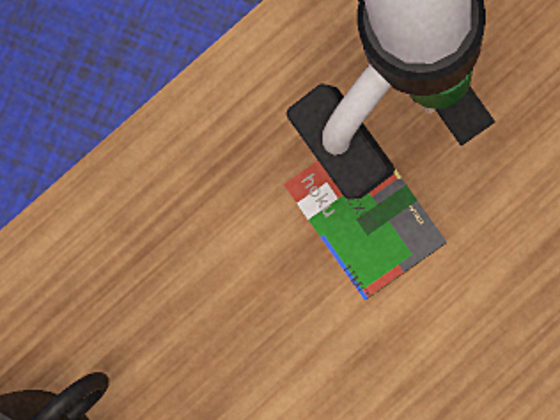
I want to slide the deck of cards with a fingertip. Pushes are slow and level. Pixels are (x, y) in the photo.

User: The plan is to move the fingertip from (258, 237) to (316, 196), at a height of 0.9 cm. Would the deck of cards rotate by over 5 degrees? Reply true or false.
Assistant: true

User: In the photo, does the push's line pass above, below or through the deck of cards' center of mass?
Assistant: Above it

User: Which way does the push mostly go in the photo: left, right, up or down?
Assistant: right
